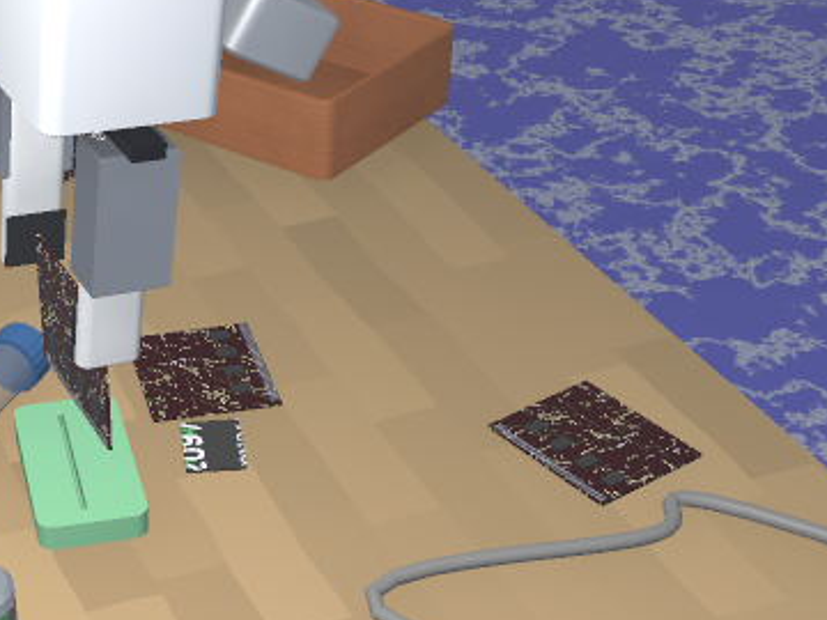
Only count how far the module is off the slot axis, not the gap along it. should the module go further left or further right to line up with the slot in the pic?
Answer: further left
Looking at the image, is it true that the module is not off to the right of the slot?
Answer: No
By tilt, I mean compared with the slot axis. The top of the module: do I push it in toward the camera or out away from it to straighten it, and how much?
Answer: Out away from the camera, 2 degrees
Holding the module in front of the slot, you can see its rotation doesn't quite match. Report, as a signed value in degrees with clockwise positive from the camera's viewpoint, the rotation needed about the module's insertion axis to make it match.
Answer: +13 degrees
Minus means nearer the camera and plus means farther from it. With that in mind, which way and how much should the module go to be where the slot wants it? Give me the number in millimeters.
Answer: +20.7 mm
